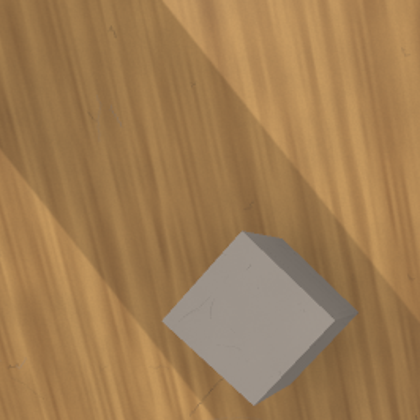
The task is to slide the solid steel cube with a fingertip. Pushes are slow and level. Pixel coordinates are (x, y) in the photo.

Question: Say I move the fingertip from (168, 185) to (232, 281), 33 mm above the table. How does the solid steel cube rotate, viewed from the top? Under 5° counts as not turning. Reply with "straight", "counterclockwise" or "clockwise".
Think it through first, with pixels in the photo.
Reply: In the photo, it goes mostly down.
The center of mass is at (269, 316). Projected to the push's height, it's at (257, 318).
The push's line passes through the center of mass.
Pushing down, through the center of mass, slides it with almost no turn.
Answer: straight
